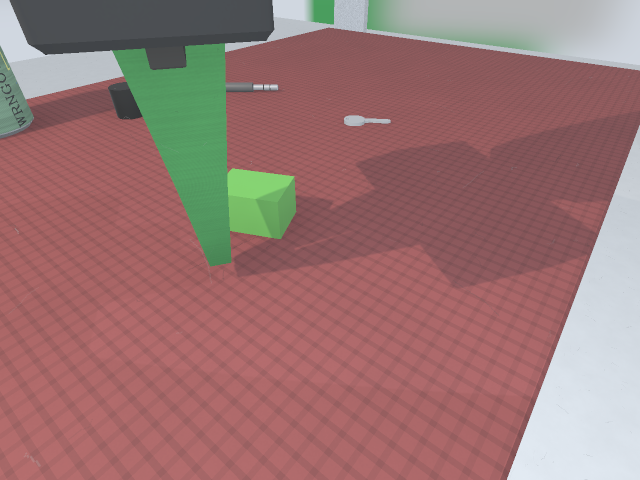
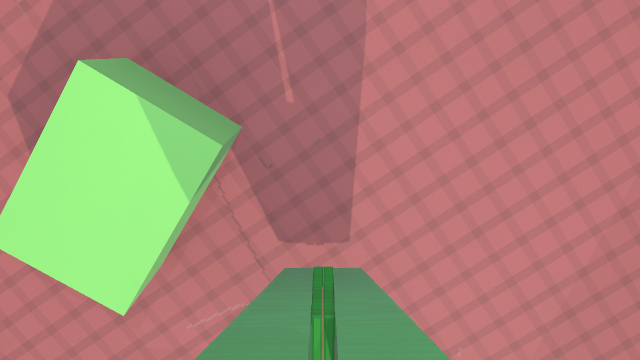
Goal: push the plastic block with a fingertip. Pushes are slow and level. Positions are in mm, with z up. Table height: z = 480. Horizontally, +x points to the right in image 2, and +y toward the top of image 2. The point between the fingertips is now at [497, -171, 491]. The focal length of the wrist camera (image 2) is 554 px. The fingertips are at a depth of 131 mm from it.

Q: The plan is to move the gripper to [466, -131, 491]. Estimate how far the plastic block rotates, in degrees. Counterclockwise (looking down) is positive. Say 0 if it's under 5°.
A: 46

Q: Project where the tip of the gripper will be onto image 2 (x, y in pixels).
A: [183, 120]
